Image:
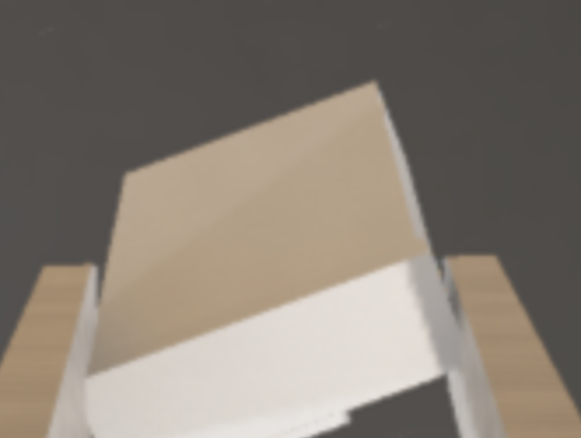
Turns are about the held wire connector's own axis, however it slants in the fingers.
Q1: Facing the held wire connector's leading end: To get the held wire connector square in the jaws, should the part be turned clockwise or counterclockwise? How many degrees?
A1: counterclockwise, 19.2°
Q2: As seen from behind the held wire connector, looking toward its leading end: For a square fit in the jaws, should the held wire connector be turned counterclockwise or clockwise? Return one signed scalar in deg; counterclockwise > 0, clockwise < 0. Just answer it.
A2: -19.2
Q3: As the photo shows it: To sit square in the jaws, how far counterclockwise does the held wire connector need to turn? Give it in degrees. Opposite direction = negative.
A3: -19.2
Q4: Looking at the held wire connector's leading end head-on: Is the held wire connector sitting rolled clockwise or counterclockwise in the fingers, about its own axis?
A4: clockwise
